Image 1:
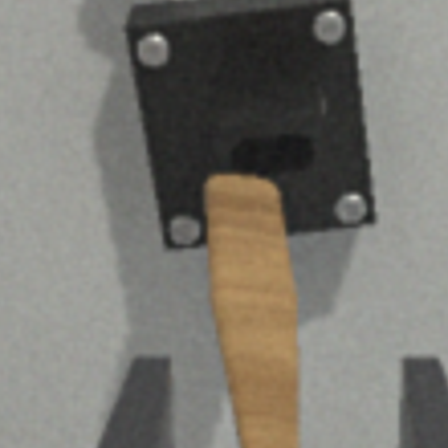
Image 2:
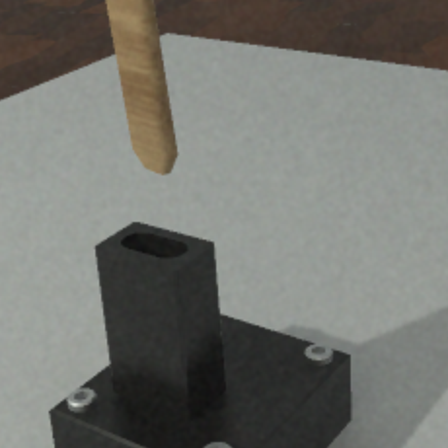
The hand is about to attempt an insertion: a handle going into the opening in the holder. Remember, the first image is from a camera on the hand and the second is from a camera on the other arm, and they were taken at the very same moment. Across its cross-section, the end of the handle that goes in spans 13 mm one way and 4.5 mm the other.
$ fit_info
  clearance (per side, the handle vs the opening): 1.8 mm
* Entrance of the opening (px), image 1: (272, 155)
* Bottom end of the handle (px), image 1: (241, 183)
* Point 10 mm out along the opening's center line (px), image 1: (273, 173)
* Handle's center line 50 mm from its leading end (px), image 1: (252, 290)
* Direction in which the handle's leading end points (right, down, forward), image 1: [-0.08, -0.37, 0.93]
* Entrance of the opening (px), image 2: (154, 245)
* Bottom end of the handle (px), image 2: (157, 169)
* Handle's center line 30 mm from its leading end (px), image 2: (133, 26)
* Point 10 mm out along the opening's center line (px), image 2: (149, 203)
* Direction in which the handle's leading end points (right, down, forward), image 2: [0.13, 0.92, 0.37]
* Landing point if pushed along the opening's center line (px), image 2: (166, 256)
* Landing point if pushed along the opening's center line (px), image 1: (242, 146)

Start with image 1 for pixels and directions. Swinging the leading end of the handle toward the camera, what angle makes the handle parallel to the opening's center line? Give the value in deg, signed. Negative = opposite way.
2

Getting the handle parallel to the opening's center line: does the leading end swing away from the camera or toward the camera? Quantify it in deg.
Toward, 2°

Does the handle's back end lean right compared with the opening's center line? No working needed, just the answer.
Yes

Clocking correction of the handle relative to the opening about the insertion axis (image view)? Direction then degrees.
CCW 16 deg

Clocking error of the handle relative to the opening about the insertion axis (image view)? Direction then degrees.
CW 16 deg

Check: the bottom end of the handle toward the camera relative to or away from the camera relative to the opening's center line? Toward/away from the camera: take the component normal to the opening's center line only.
Toward

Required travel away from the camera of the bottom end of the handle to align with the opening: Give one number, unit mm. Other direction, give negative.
2

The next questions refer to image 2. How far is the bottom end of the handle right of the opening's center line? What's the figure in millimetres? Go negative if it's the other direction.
2
